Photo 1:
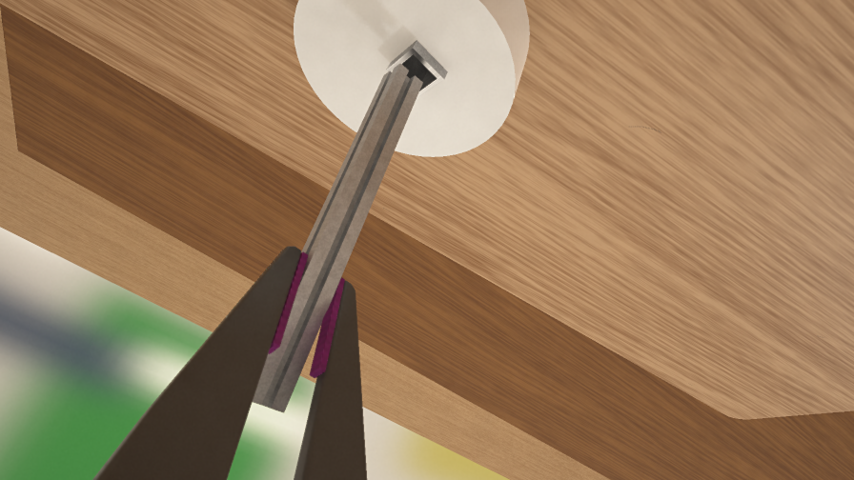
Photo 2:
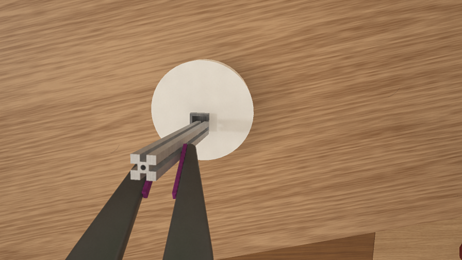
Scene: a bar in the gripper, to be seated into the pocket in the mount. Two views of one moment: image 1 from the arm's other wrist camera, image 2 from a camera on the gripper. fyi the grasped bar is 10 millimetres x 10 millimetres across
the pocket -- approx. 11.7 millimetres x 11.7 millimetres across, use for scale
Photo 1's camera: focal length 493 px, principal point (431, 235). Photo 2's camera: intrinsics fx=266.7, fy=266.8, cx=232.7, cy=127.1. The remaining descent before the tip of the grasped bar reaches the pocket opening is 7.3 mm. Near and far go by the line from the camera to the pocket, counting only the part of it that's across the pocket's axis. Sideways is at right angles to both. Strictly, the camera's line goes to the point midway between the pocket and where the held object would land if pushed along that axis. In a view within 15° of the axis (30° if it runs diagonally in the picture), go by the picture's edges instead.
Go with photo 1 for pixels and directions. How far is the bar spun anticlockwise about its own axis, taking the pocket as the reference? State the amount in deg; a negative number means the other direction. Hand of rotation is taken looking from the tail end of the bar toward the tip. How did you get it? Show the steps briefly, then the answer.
Across its tip, its midline runs from (391, 69) to (414, 88)
Matched to the pocket, that would run from (391, 69) to (414, 88)
So it's rolled about 0°
Answer: 0
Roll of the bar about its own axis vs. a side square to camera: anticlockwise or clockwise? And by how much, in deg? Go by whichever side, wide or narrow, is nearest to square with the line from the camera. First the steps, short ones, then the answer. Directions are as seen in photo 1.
Across its tip, its midline runs from (391, 69) to (414, 88)
Square to the camera, that would run from (389, 72) to (416, 85)
So it's rolled about 21° clockwise
Answer: Clockwise, 21°
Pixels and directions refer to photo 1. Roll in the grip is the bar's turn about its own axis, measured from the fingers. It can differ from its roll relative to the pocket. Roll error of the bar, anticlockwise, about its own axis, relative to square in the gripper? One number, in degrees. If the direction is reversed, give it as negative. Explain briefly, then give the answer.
Across its tip, its midline runs from (391, 69) to (414, 88)
Square in the fingers, that would run from (391, 69) to (414, 88)
So it's rolled about 0°
Answer: 0
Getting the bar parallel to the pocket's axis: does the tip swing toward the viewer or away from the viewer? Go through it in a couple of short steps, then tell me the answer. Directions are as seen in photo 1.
Tip at (403, 78)
50 mm back along its center line: (347, 203)
If it were straight, that would be at (346, 188)
The difference has a component of 15.4 px away from the viewer
At about 1.88 px/mm, that's 15.4 / 1.88 = 8.2 mm
Its tail end leans asin(8.2 / 50) = 9° that way, so its tip points toward the viewer
Answer: Away
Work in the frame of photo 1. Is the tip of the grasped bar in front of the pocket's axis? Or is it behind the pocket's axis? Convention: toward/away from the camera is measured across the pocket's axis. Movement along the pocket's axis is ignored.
In front
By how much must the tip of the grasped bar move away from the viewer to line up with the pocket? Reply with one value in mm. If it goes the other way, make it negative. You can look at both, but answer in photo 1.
+2.5
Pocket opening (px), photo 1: (414, 74)
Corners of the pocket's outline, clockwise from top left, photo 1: (392, 71), (413, 54), (437, 78), (416, 94)
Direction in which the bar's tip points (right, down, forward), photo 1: [0.31, -0.87, 0.39]
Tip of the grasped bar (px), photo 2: (202, 127)
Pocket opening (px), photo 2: (199, 123)
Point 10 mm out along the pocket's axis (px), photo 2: (197, 126)
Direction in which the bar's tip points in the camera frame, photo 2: [0.09, -0.14, 0.99]
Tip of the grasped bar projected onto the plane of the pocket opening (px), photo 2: (203, 125)
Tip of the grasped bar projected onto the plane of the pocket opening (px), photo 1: (410, 65)
